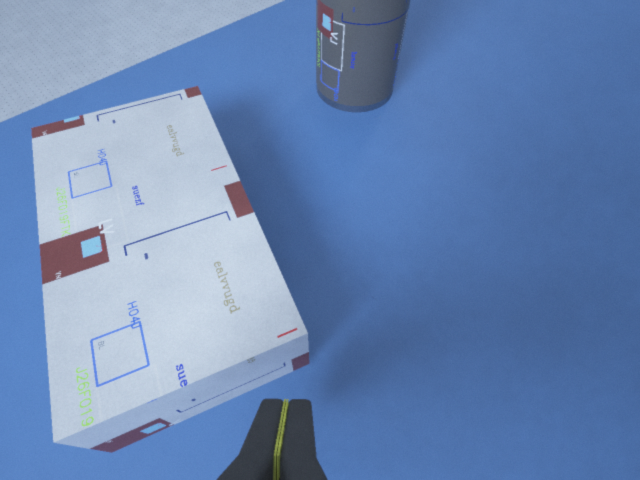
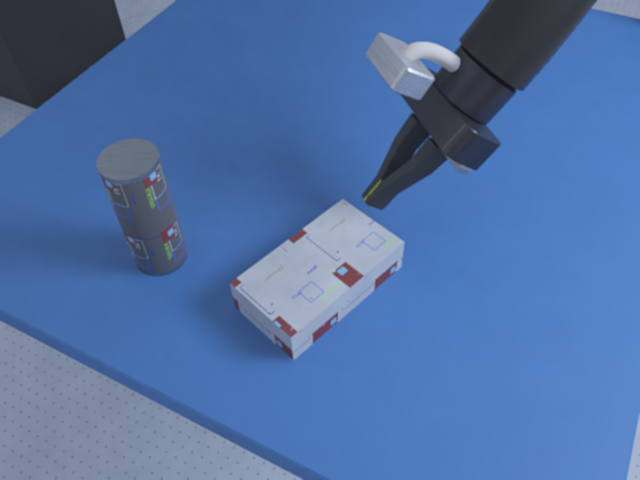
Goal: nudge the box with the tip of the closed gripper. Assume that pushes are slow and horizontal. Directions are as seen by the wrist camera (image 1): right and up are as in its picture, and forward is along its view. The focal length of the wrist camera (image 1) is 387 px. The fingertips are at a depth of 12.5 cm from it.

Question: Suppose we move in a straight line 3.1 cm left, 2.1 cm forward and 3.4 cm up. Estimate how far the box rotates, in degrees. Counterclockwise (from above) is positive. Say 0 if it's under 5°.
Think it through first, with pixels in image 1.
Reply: The push goes from [286, 433] to [208, 316].
In image 1, it goes mostly up.
The center of mass is at [162, 238]. Projected to the push's height, it's at [154, 227].
The push's line passes through the center of mass.
Pushing up, through the center of mass, slides it with almost no turn.
Answer: 0
